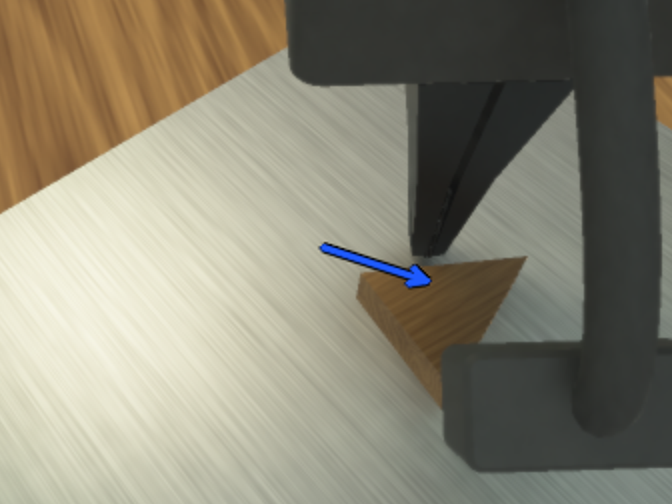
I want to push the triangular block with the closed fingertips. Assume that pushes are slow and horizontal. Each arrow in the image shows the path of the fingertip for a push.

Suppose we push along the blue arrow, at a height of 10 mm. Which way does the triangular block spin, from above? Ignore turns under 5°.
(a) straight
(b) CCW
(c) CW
a
